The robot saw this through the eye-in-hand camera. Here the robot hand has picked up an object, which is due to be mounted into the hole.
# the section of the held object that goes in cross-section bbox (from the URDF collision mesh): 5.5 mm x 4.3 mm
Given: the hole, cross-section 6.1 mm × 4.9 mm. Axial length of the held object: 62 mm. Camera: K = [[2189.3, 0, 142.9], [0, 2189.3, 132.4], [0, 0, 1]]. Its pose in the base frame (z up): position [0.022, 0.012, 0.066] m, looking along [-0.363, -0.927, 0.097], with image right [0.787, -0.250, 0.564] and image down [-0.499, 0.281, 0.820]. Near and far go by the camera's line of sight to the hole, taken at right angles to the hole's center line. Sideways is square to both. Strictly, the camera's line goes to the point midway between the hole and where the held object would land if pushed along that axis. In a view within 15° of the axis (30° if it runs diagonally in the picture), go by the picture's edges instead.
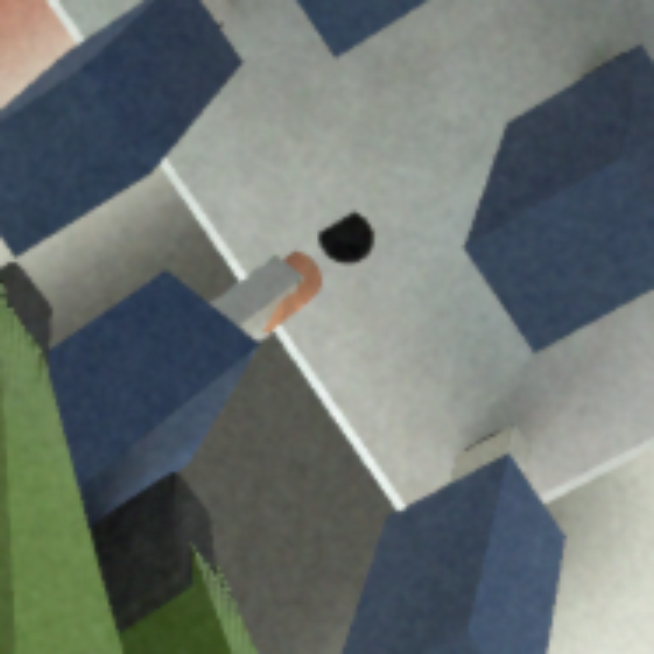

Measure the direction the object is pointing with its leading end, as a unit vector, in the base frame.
[0.25, -0.96, 0.13]
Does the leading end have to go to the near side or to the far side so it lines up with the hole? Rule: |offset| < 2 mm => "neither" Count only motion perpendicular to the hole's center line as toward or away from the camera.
Far side
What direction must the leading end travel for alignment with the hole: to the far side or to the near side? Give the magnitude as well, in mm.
Far side, 4.6 mm
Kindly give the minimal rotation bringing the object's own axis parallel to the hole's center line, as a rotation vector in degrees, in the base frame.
[7, 0, -14]
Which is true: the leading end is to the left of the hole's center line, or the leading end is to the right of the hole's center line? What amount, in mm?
Left, 2.6 mm
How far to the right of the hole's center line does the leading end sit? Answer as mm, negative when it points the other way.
-2.6
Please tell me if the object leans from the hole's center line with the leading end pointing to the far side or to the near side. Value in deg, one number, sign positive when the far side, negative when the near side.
-9.0
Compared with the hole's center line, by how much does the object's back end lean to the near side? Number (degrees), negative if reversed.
-9.0
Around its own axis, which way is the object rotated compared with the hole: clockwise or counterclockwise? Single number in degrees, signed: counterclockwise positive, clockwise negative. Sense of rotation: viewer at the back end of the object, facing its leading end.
25.9
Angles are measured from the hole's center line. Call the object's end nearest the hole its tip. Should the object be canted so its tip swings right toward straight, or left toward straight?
Left
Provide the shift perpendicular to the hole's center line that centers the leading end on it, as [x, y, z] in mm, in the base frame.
[-2.6, 0.0, 4.5]
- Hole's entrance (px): x=345, y=236
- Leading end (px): x=298, y=275
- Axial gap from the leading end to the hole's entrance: 27.2 mm
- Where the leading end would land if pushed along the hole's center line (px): x=342, y=192
